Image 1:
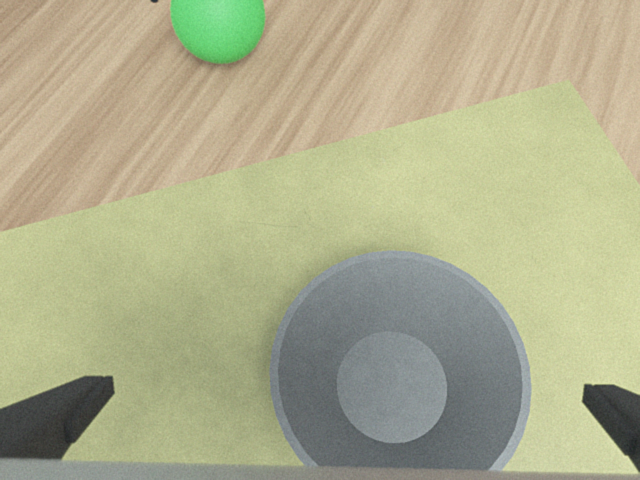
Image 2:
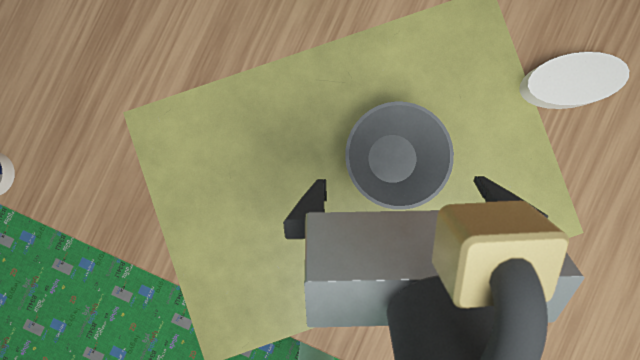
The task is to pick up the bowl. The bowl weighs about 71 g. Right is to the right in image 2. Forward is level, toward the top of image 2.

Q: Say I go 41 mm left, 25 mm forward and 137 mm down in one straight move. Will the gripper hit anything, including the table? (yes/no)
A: yes
